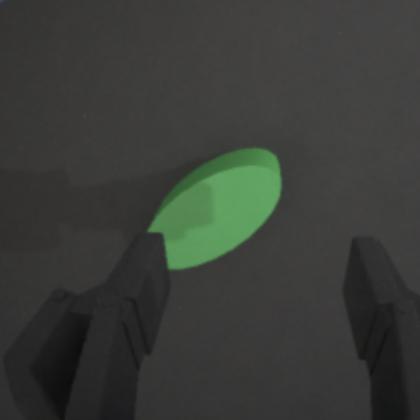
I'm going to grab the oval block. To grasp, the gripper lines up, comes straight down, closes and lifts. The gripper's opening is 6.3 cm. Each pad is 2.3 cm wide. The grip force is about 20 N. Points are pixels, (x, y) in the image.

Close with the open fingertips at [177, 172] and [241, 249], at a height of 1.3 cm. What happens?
It's held firmly, and lifts cleanly.
